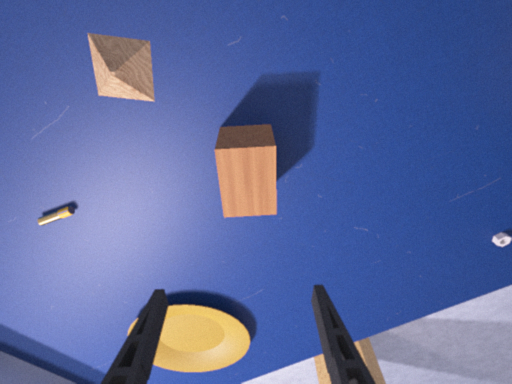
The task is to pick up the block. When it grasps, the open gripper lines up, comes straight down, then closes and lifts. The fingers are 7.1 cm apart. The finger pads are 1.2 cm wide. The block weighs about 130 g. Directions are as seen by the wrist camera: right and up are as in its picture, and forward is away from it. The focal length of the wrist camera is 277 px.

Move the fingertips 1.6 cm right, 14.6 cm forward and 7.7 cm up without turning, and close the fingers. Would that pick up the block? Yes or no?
No

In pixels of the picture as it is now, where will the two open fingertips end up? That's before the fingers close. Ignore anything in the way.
(228, 166) and (298, 165)

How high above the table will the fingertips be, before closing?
2.4 cm

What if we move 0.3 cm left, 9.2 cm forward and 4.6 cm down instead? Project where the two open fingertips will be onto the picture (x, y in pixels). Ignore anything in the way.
(200, 310) and (286, 308)

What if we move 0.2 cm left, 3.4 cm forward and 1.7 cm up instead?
(181, 248) and (297, 245)

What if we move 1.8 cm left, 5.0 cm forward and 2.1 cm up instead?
(164, 237) and (270, 234)

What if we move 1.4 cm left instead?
(138, 297) and (283, 293)
